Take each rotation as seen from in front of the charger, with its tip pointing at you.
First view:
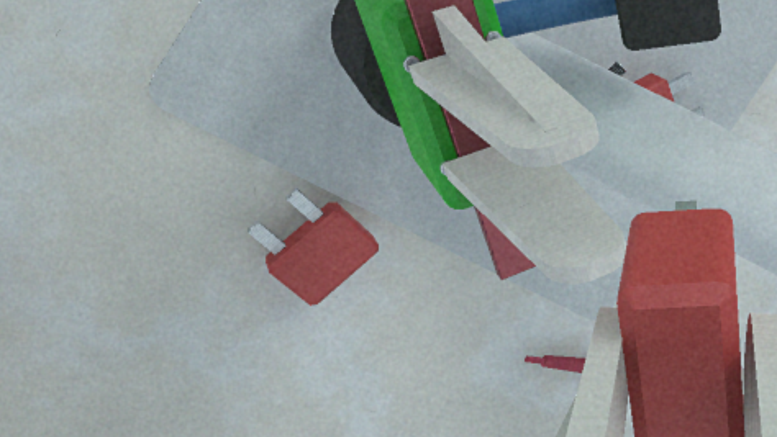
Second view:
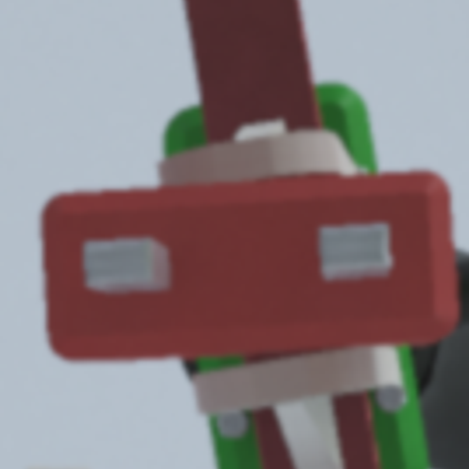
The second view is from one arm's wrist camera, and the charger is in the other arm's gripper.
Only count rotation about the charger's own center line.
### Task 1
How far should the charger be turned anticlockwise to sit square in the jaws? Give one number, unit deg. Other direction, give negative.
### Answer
6

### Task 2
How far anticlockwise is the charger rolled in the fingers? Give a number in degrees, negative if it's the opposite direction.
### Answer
-6

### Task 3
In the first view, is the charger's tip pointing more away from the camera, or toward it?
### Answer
away
